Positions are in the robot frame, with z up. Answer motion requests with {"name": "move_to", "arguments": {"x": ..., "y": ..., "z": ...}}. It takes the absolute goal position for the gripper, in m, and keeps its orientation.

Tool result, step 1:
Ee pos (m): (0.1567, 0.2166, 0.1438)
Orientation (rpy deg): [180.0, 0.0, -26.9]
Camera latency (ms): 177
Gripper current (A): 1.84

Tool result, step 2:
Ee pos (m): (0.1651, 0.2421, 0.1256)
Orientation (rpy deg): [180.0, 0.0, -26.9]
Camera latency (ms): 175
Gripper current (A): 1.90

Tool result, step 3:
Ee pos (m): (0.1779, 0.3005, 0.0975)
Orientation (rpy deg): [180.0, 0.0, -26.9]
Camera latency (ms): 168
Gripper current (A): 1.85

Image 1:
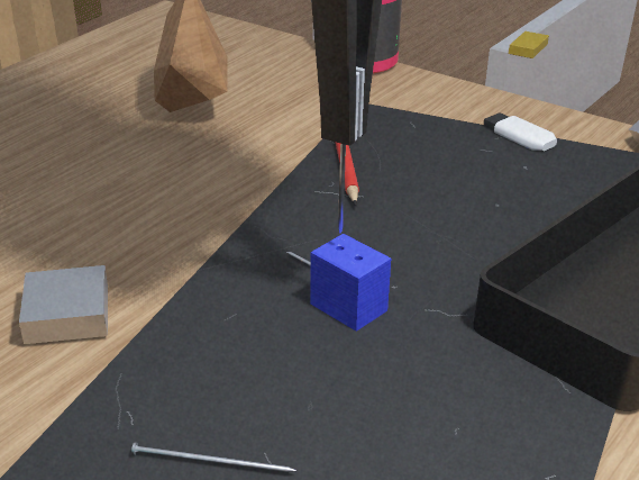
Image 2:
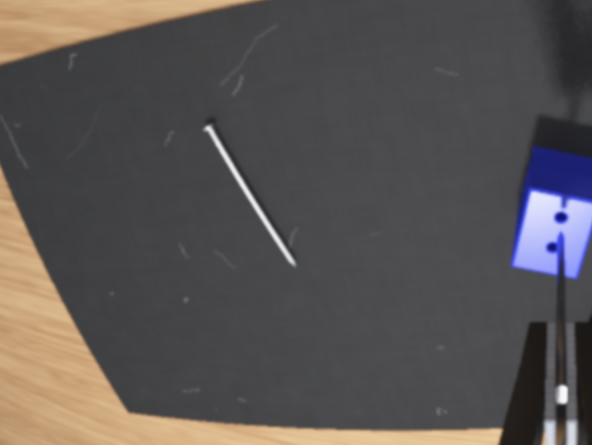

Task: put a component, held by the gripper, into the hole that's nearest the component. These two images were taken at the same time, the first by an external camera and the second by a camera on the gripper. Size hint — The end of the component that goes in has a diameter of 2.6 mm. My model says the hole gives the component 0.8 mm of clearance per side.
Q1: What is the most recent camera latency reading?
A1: 168 ms

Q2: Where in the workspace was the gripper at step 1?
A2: (0.1567, 0.2166, 0.1438)

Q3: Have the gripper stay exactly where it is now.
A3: {"name": "move_to", "arguments": {"x": 0.1779, "y": 0.3005, "z": 0.0975}}

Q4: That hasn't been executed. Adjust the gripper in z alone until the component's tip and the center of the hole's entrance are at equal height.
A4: {"name": "move_to", "arguments": {"x": 0.1779, "y": 0.3005, "z": 0.0888}}
